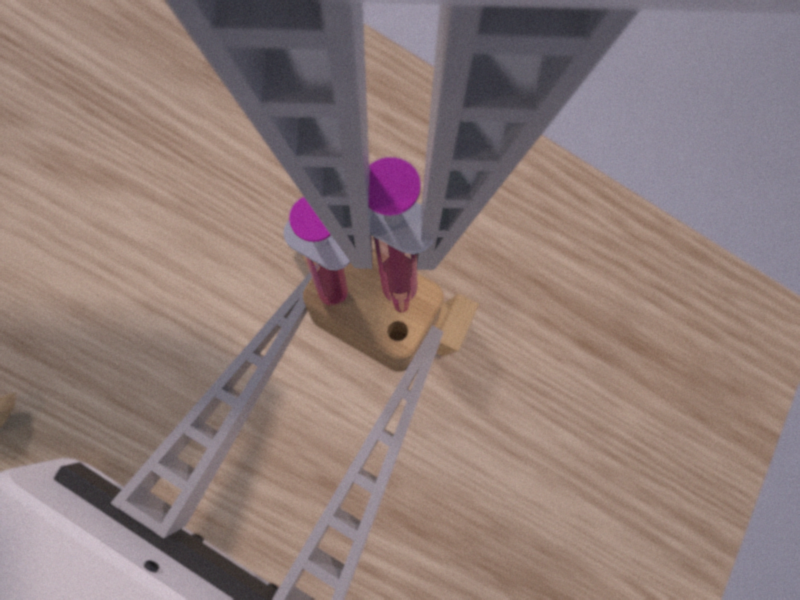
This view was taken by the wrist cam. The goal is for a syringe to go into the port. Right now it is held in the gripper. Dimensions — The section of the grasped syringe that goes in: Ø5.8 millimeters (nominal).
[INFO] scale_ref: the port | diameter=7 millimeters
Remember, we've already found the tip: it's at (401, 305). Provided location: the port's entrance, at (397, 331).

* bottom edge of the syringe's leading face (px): (401, 312)
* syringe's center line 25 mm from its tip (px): (398, 277)
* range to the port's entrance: 22.6 cm
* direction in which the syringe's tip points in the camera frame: [0.04, 0.30, 0.95]
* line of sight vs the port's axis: 14 degrees

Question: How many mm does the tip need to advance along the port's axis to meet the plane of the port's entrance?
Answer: Hard to tell from nearly end-on: probably 2 to 26 mm. A side view would help.
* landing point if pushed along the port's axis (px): (400, 321)
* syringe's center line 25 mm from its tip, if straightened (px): (403, 279)
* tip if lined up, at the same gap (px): (398, 315)

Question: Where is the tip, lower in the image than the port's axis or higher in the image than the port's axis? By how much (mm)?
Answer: higher, 3.2 mm

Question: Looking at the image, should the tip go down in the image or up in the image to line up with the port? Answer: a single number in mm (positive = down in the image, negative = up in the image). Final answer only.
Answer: 3.2

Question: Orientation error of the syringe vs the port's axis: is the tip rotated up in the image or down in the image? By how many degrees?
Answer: down, 1 degree

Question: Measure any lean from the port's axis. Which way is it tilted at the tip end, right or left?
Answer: right

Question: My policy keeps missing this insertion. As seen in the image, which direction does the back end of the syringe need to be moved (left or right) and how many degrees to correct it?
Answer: Right, 3 degrees
